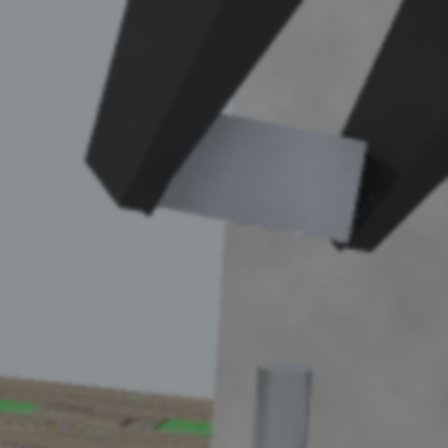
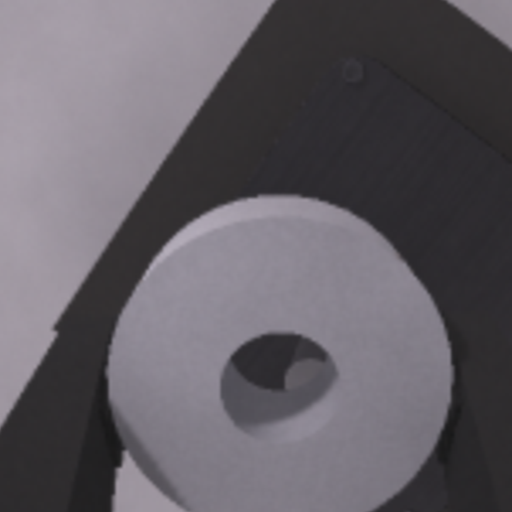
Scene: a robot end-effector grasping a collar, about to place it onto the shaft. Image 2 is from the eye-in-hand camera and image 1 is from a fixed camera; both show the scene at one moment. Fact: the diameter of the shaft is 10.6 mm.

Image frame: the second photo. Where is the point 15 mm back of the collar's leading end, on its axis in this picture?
(279, 376)
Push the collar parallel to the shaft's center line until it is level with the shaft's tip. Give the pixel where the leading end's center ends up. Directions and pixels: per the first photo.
(218, 349)
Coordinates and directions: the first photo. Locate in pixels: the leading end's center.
(227, 219)
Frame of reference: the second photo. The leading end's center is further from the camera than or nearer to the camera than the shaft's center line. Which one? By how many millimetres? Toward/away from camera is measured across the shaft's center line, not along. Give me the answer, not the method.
Nearer, 16.5 mm
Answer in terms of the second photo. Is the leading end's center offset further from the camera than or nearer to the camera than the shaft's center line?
Nearer
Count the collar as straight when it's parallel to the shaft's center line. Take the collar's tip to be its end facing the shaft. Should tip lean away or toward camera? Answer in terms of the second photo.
toward
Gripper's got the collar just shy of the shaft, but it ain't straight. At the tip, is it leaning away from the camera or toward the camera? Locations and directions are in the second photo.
Away
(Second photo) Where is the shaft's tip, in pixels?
(310, 383)
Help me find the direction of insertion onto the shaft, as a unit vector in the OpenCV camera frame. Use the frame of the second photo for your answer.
[0.17, -0.12, 0.98]
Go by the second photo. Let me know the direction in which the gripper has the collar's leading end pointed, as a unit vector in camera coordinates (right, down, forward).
[-0.01, -0.09, 1.00]
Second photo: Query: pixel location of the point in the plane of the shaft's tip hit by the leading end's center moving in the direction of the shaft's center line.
(301, 295)
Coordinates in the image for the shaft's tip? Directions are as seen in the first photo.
(284, 367)
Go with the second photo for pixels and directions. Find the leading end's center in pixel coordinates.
(278, 342)
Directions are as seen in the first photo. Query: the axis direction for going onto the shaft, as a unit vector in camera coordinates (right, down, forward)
[-0.05, 0.99, 0.10]
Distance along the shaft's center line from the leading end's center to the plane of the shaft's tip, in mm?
26.0 mm
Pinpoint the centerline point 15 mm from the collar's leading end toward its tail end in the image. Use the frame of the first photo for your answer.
(241, 144)
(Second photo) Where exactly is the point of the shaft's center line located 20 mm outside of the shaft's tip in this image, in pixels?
(295, 428)
